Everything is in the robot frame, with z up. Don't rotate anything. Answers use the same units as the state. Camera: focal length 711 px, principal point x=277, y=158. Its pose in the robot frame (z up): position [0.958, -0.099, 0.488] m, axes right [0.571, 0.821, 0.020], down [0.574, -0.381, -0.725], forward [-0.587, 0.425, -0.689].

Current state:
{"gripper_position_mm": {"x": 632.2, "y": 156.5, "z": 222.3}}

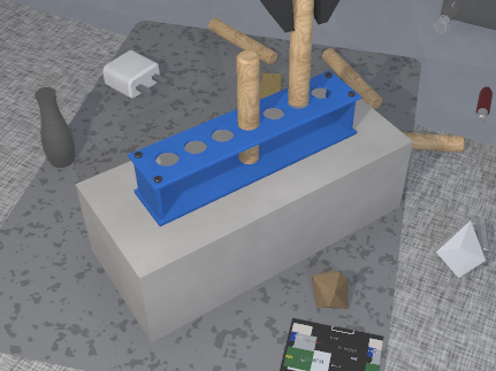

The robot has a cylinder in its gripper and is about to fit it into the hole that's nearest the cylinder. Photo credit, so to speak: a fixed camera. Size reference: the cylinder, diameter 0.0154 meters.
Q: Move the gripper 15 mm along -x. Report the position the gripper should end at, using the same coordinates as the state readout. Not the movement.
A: {"x": 617.2, "y": 156.5, "z": 222.3}
